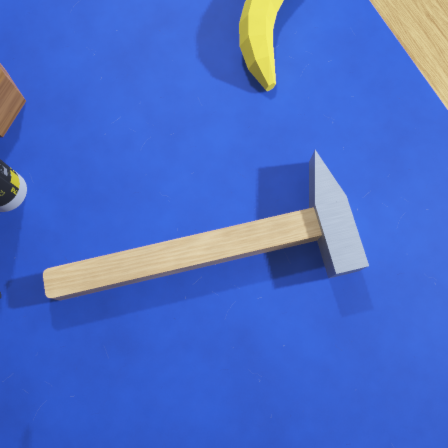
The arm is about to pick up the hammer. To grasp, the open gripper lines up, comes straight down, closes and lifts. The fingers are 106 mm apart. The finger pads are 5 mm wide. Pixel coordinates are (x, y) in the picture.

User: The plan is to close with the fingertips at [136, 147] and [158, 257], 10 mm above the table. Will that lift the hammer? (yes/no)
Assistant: no
